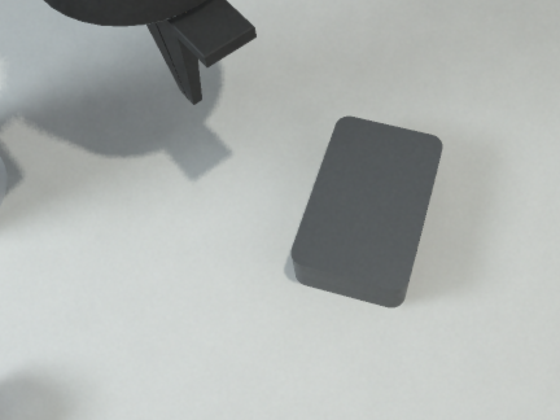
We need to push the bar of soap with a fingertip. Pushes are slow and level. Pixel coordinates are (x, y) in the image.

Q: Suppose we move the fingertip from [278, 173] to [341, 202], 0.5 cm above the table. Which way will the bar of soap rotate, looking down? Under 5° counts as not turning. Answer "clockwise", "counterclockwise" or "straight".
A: straight
